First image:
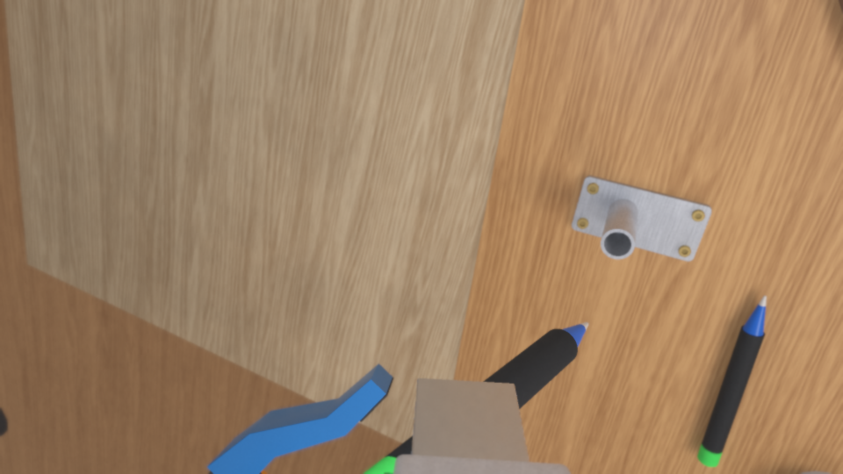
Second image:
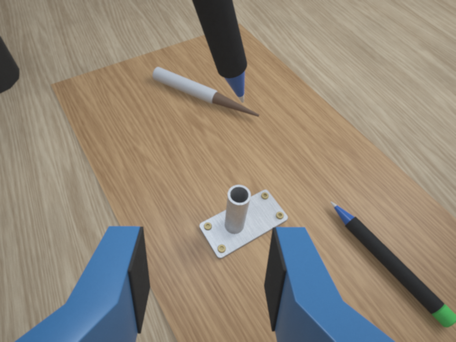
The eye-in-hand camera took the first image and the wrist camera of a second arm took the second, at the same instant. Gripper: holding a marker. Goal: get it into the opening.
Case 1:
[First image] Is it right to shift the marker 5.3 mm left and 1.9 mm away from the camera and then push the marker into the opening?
No. That move goes the wrong way. Tilt the marker's tail end 17° right and 4° away from the camera, pivoting on its leading end. Move the marker 5.3 mm right and 1.9 mm away from the camera. Then guide it straight in.
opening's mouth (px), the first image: [617, 244]
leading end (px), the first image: [587, 323]
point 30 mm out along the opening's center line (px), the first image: [612, 270]
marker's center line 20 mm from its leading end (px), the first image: [561, 345]
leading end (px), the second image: [242, 101]
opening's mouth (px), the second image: [239, 194]
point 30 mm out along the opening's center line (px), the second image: [243, 167]
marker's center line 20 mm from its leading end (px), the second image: [232, 67]
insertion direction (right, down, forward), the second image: [-0.05, 0.56, 0.83]
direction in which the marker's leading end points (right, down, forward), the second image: [0.23, 0.43, 0.87]
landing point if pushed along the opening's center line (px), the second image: [230, 196]
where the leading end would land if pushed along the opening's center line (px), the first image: [606, 238]
